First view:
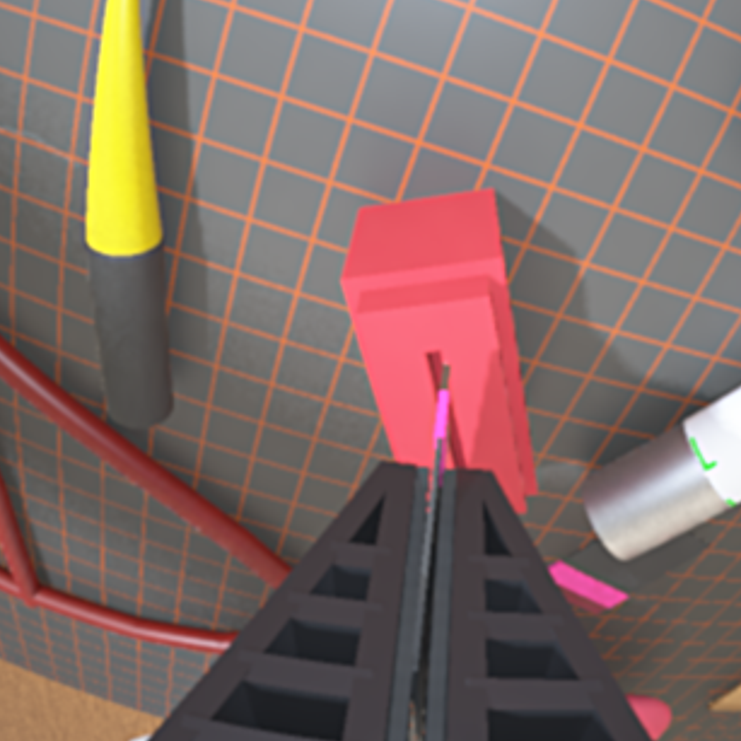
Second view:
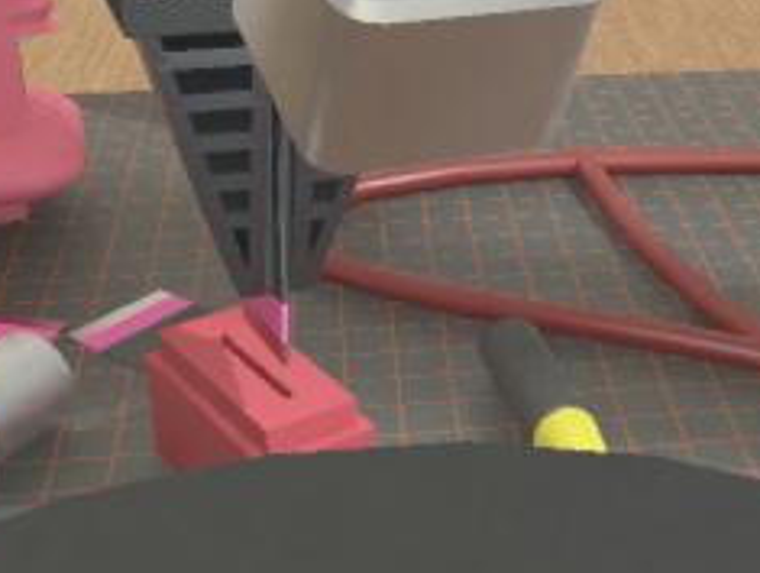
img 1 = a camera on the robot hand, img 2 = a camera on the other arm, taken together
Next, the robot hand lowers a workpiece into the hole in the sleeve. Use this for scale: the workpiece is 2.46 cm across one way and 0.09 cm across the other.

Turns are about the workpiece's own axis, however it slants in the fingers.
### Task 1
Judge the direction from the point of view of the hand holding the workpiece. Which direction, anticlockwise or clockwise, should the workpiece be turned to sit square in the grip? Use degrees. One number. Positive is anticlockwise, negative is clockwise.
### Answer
-2.0

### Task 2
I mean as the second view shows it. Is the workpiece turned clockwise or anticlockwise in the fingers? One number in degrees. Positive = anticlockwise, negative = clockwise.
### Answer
2.0

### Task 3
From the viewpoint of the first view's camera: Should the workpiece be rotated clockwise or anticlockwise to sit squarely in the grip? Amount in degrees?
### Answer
2.0° clockwise
